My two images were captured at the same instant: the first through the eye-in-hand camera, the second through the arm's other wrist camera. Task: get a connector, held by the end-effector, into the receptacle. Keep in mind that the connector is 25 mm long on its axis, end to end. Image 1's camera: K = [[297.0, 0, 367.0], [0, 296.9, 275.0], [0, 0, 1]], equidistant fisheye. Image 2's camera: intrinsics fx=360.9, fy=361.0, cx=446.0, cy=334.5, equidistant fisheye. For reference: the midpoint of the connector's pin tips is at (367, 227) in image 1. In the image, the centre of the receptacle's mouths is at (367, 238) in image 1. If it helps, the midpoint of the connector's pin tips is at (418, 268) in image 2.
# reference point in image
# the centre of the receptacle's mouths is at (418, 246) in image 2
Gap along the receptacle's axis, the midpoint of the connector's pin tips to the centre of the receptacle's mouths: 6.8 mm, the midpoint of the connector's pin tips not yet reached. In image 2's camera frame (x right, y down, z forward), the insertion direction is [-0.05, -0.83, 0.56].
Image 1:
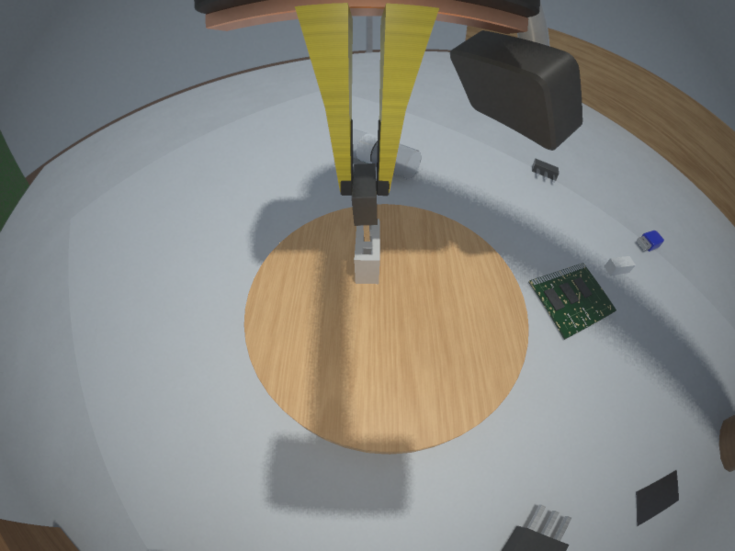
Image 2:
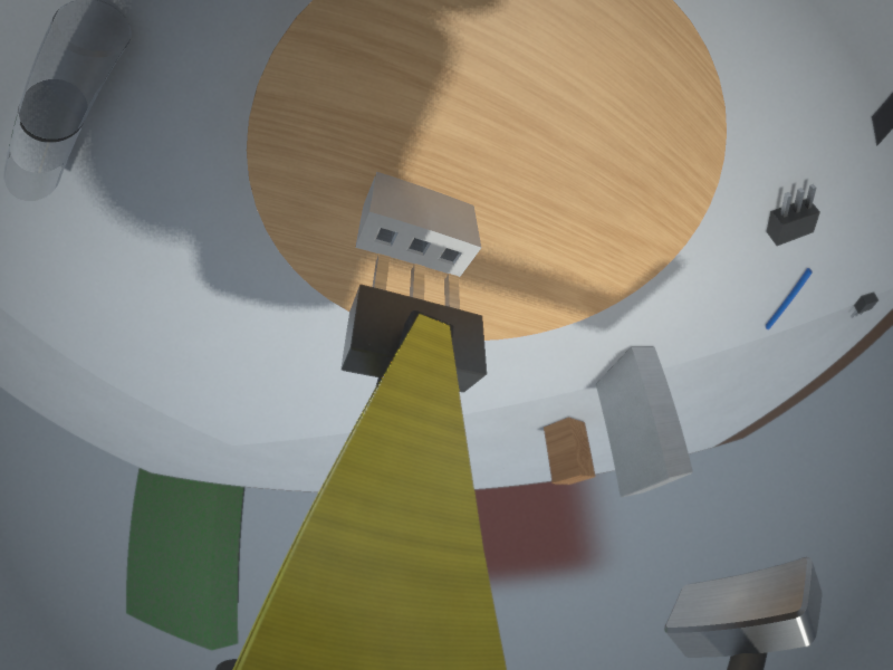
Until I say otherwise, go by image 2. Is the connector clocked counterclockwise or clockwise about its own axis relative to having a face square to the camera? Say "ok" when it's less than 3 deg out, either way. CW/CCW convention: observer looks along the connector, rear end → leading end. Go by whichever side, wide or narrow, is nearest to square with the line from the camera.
clockwise

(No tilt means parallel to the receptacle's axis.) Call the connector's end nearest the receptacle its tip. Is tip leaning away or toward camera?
toward

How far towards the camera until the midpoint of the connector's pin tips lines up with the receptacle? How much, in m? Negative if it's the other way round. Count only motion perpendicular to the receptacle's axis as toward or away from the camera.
0.0002

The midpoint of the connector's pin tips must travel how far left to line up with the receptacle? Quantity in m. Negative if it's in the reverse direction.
-0.0001

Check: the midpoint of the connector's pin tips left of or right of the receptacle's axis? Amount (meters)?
left, 0.0001 m

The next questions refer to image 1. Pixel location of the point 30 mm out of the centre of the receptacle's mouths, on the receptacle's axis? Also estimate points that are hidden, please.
(368, 183)

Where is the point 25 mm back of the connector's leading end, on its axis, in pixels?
(364, 179)

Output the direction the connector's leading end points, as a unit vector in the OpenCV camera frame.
[0.05, 0.63, 0.77]

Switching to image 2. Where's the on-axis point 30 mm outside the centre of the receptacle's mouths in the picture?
(419, 361)

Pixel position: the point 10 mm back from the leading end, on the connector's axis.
(416, 305)

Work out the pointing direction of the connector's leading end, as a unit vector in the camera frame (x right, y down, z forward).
[-0.01, -0.85, 0.53]

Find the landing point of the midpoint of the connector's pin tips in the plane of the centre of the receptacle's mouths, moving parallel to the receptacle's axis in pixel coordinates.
(418, 247)

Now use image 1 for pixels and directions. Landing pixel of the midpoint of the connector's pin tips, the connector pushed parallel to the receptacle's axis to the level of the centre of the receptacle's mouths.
(367, 238)
